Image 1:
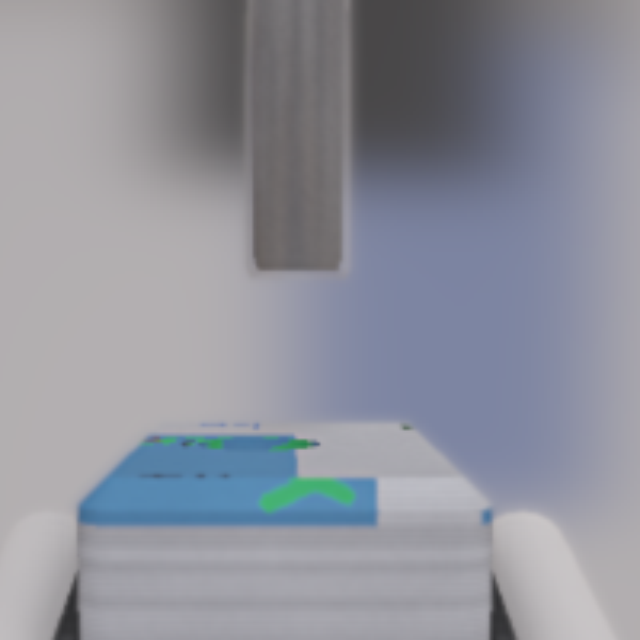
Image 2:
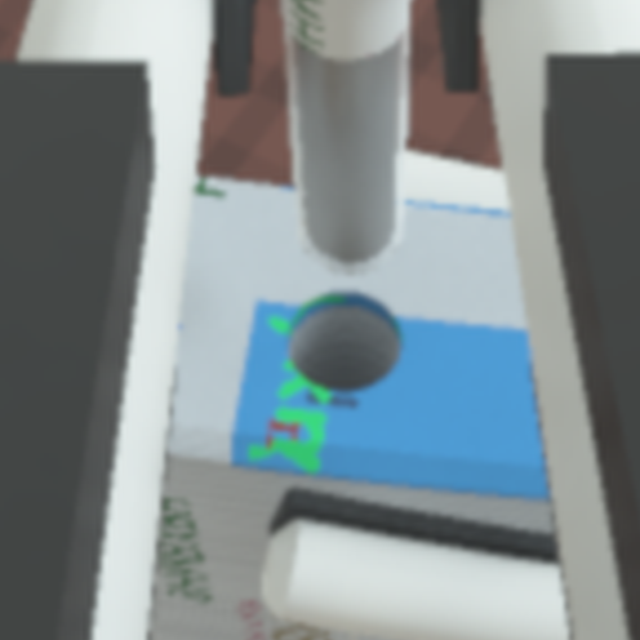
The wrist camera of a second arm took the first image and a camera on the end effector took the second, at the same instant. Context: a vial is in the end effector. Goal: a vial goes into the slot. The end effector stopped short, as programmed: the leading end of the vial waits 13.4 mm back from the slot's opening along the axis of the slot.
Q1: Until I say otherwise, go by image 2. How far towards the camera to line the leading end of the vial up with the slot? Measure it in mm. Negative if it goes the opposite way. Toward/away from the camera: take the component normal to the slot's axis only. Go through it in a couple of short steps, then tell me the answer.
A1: Image 2: tip at (350, 233), slot at (344, 340)
Image 1: tip at (298, 279), slot at (259, 443)
Let g be the gap along the axis, d the offset away from image 2's camera, and s the offset to the right in image 2
s ≈ 0.7 mm
In image 2 it looks 8.8 mm out along the axis: 0.45 g + 0.89 d = 8.8
In image 1 it looks 13.3 mm out along the axis: 0.99 g + 0.01 d - 0.1 s = 13.3
Solving: g = 13.5 mm, d = 3.1 mm
Answer: 3.1

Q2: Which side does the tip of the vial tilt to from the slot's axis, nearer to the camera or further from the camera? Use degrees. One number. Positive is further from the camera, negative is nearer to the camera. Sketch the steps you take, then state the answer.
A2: Tip at (350, 233)
30 mm back along its center line: (346, 13)
If it were straight, that would be at (346, 13)
The difference has a component of 0.1 px further from the camera
At about 11.75 px/mm, that's 0.1 / 11.75 = 0.0 mm
Its tail end leans asin(0.0 / 30) = 0° that way
Answer: 0

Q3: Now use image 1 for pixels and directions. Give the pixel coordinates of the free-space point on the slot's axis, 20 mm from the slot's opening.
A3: (258, 199)

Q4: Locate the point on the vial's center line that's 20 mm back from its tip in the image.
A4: (297, 37)

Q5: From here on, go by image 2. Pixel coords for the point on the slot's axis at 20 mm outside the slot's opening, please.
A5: (340, 226)

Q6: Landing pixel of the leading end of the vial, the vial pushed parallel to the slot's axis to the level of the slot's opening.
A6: (352, 309)

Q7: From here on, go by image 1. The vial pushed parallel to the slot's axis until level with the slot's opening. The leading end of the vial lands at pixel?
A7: (297, 444)

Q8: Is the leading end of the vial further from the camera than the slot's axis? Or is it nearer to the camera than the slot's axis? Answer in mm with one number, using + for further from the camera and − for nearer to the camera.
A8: -0.3
